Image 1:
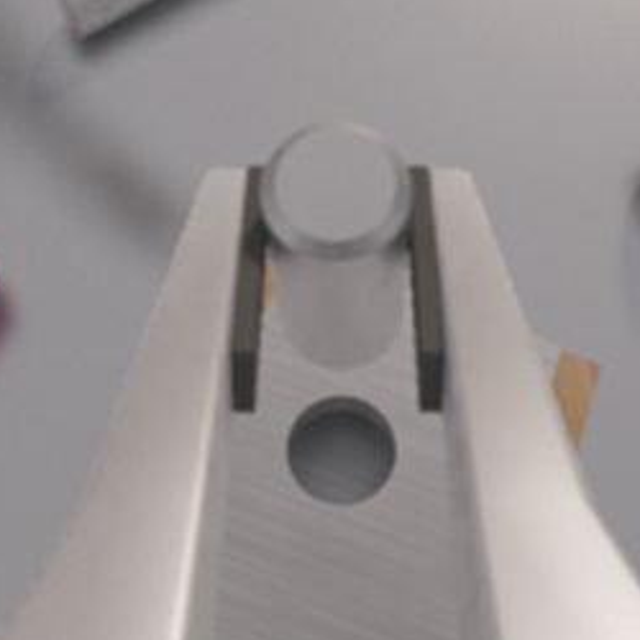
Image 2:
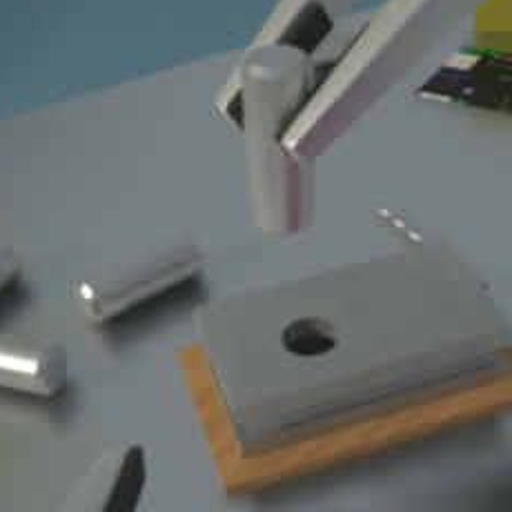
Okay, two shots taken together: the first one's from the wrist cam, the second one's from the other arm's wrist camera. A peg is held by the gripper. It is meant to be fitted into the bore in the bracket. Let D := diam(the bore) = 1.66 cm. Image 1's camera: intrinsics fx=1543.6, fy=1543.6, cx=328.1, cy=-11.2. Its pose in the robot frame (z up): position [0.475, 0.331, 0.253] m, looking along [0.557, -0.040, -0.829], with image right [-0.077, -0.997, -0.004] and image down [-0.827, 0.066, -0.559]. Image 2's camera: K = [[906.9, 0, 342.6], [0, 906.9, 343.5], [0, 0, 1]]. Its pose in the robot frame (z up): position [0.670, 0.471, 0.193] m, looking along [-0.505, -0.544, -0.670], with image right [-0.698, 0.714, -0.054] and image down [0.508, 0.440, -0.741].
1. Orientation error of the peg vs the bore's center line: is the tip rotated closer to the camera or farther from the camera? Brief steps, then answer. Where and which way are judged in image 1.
If it were straight, the peg would be seen about 22° from end-on
It's seen about 18° from end-on
Its back end leans 22 - 18 = 4° closer to the camera, so its tip points farther from the camera
So: Farther
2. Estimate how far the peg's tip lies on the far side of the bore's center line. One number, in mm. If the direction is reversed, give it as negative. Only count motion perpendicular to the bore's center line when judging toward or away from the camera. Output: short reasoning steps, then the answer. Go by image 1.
Image 1: tip at (341, 311), bore at (341, 449)
Image 2: tip at (282, 221), bore at (310, 336)
Let g be the gap along the axis, d the offset away from image 1's camera, and s the offset to the right in image 1
s ≈ -0.1 mm
In image 1 it looks 17.0 mm out along the axis: 0.3 g + 0.95 d = 17.0
In image 2 it looks 29.1 mm out along the axis: 0.75 g - 0.38 d + 0.54 s = 29.1
Solving: g = 41.3 mm, d = 4.8 mm
So: +4.8
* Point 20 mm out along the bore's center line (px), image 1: (341, 404)
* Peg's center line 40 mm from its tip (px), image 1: (335, 191)
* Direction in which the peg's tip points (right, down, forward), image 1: [0.02, 0.50, 0.87]
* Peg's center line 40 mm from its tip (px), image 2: (276, 66)
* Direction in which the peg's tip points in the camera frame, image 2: [-0.01, 0.76, 0.65]
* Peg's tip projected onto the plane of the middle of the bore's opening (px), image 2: (297, 344)
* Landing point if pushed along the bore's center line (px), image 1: (340, 417)
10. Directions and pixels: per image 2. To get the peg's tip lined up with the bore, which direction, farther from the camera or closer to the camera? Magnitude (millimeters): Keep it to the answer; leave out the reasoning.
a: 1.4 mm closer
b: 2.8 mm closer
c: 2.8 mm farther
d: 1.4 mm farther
c
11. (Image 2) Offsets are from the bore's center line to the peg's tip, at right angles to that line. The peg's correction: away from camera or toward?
Away from the camera.
